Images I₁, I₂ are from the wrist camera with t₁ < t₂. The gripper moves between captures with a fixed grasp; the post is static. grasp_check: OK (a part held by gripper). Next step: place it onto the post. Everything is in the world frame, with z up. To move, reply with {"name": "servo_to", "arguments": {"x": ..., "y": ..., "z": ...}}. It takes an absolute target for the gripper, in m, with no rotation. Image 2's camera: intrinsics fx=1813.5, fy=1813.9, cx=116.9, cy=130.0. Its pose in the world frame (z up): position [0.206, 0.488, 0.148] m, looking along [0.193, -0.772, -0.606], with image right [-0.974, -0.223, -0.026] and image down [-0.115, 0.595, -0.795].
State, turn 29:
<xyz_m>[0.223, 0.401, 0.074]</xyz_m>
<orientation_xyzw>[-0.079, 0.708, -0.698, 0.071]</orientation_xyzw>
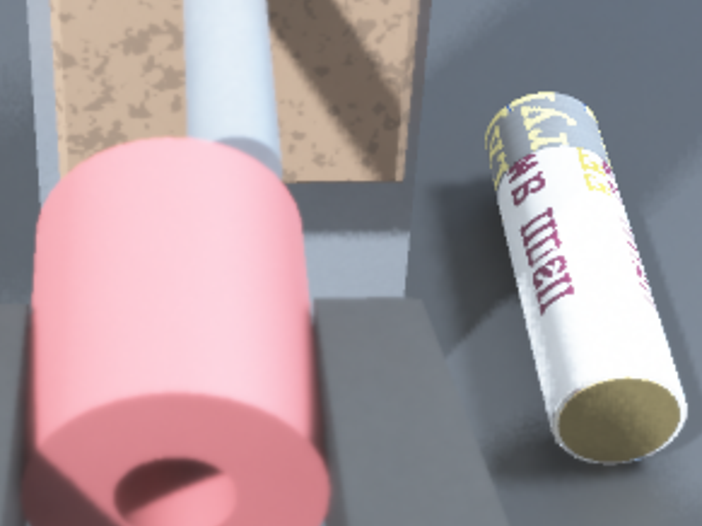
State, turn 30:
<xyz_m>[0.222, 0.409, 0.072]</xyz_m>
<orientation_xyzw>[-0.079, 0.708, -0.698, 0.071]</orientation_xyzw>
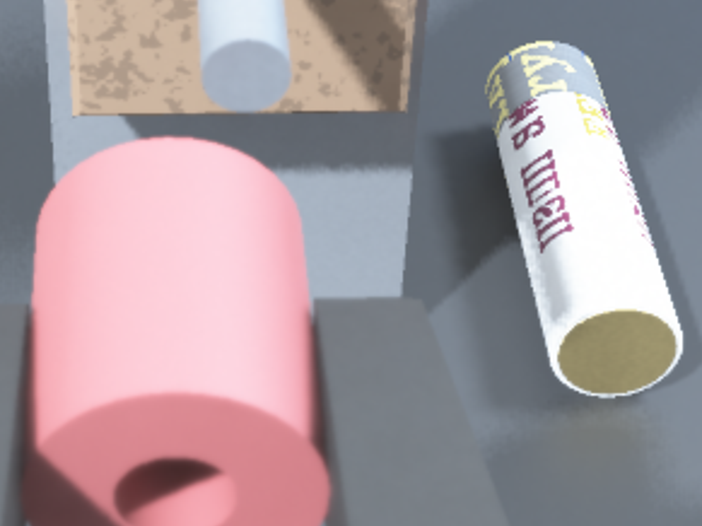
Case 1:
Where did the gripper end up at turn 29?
[0.223, 0.401, 0.074]
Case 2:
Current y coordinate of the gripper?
0.409 m
